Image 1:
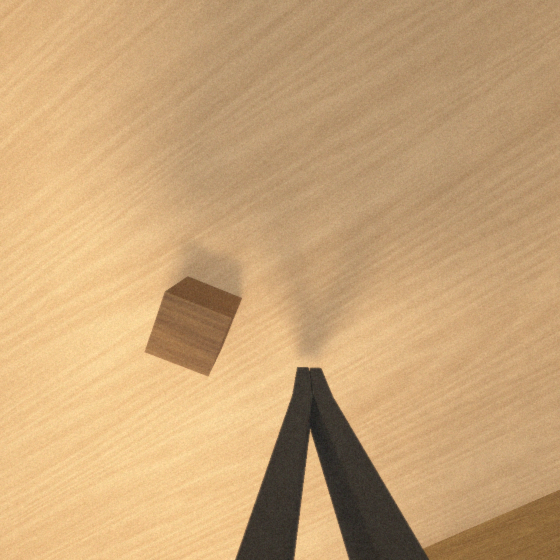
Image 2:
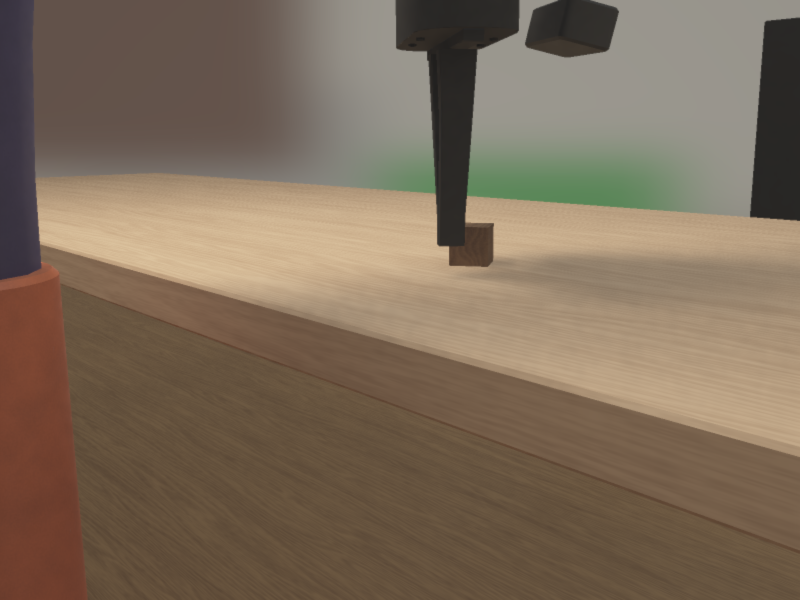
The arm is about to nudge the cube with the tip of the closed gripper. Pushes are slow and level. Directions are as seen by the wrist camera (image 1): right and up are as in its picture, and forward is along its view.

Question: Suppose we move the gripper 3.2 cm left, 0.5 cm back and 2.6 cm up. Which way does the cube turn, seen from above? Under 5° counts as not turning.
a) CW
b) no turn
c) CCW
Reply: c
